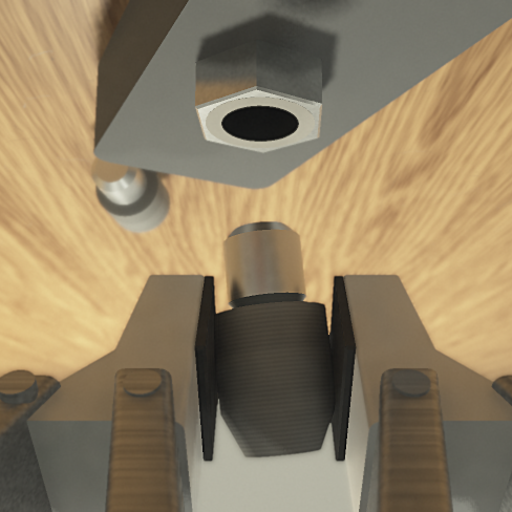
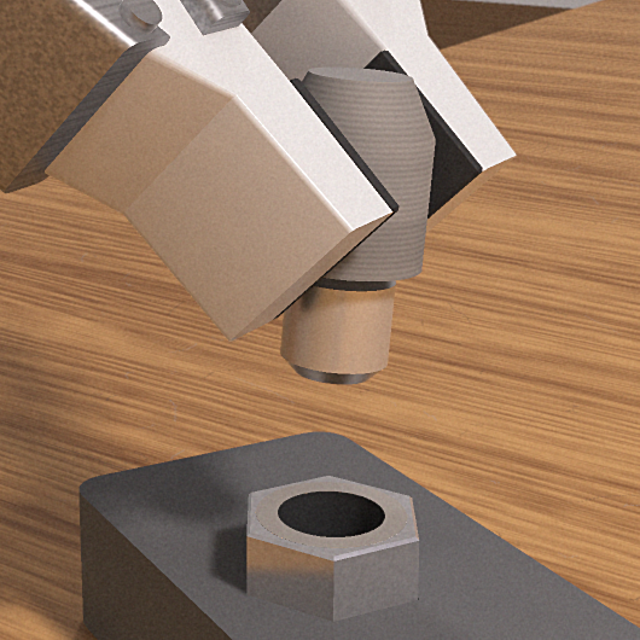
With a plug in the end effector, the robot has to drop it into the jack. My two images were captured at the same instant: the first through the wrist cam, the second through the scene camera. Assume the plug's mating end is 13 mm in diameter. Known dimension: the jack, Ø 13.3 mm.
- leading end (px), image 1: (260, 229)
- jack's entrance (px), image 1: (260, 124)
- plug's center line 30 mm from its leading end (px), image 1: (278, 410)
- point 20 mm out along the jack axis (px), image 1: (260, 236)
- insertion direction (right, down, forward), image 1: [0.00, -0.98, 0.18]
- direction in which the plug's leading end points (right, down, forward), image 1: [-0.10, -0.98, 0.14]
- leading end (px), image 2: (332, 372)
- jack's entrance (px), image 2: (331, 513)
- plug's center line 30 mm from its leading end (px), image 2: (355, 130)
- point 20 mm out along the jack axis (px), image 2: (332, 362)
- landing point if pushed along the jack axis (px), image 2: (331, 513)
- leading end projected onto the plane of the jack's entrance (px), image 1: (260, 124)

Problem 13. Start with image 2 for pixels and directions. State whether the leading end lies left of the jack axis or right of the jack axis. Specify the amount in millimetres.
0 mm

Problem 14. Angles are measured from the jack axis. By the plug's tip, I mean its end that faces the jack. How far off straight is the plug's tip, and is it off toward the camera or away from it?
4°, toward the camera

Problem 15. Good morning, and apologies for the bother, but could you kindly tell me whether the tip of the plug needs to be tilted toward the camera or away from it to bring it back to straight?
Away

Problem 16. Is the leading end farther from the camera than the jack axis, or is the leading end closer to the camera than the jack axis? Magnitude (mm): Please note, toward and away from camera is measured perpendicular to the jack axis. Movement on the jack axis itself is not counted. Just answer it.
0 mm
